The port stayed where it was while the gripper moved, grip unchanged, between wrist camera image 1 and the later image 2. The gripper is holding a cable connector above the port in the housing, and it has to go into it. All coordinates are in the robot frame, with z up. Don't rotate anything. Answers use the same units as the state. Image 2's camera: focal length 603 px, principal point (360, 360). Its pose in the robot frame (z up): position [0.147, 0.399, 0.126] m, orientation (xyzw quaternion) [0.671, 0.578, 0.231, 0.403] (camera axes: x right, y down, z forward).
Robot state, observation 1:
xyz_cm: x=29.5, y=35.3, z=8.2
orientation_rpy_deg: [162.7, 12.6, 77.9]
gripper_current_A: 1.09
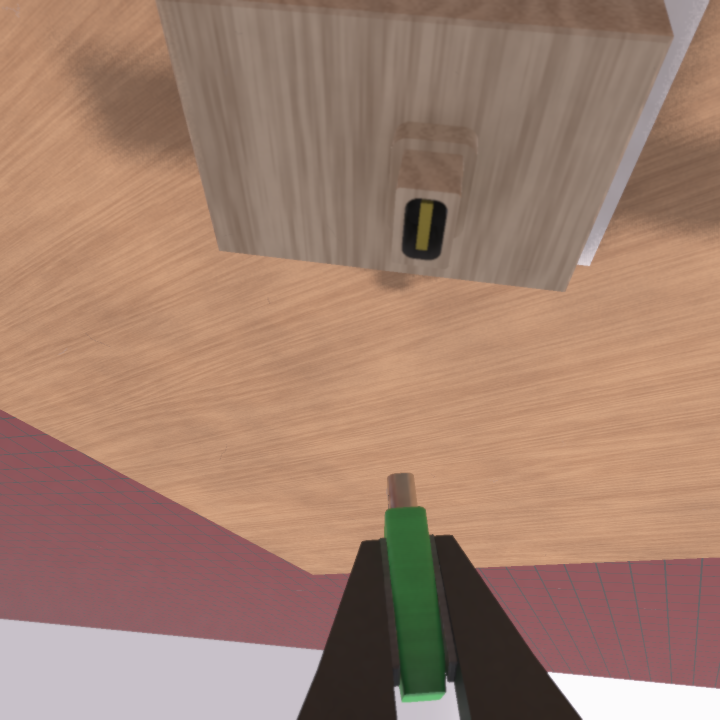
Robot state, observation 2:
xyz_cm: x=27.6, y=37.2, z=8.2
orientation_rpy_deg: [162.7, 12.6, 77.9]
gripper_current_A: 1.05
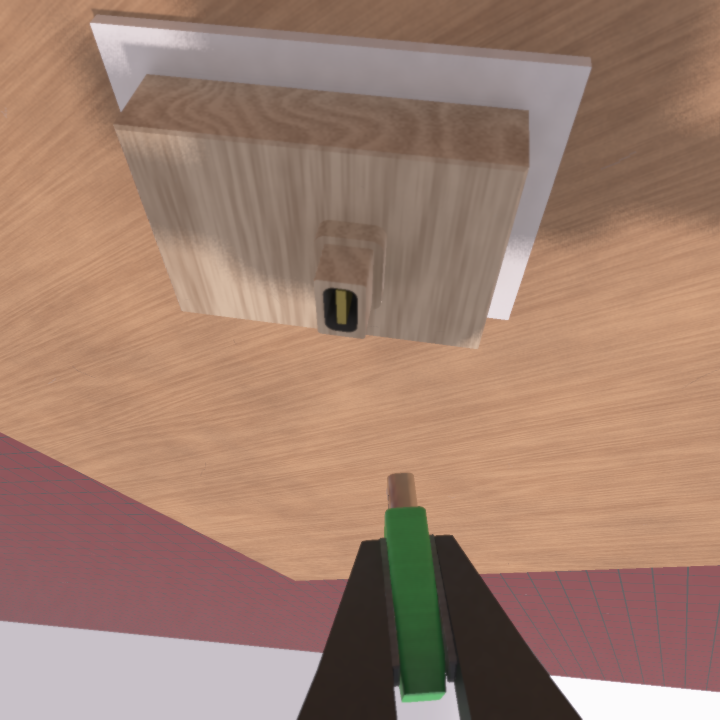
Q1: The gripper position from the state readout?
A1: x=27.6, y=37.2, z=8.2
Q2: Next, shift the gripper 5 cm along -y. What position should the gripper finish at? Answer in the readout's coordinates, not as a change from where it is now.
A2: x=27.6, y=32.2, z=8.2
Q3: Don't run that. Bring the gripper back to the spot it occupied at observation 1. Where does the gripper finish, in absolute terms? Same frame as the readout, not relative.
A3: x=29.5, y=35.3, z=8.2
